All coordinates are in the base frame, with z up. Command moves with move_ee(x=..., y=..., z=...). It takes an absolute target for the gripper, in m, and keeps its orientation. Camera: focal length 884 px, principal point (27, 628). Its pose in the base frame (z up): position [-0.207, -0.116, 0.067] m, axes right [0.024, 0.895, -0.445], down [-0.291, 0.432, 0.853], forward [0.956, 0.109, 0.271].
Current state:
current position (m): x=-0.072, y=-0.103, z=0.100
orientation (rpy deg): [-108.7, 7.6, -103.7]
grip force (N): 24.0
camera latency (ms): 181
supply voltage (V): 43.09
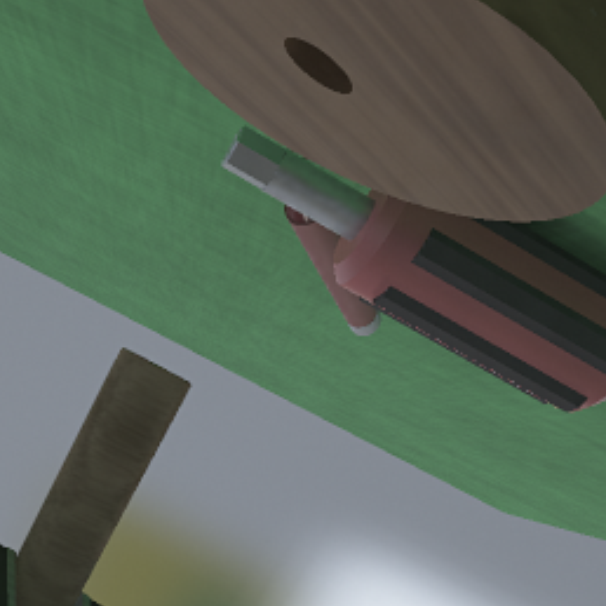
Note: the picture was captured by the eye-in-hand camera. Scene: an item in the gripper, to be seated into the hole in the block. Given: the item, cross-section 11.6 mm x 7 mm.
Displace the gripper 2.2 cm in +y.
move_ee(x=-0.072, y=-0.081, z=0.100)
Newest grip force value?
24.0 N
